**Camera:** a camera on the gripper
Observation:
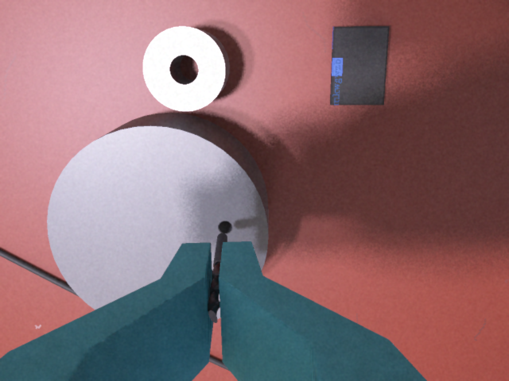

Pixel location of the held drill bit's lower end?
x=222, y=237
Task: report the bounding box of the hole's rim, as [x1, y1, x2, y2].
[218, 221, 231, 233]
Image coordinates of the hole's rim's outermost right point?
x=231, y=229
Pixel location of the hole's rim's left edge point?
x=218, y=226
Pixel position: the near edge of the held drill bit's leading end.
x=223, y=232
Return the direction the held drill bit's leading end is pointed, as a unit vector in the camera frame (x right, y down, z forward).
[-0.02, -0.25, 0.97]
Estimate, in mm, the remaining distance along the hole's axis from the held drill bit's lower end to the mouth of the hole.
9.5 mm
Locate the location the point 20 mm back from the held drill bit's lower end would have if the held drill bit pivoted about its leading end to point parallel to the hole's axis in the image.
x=215, y=266
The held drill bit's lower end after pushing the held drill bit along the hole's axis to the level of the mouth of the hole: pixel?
x=225, y=226
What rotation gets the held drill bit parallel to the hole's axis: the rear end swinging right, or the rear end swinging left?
left
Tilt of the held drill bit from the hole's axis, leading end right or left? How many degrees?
2° left
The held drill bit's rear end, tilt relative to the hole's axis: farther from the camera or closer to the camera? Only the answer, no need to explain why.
closer
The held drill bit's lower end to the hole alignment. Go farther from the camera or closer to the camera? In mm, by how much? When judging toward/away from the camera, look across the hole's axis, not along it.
0.4 mm farther
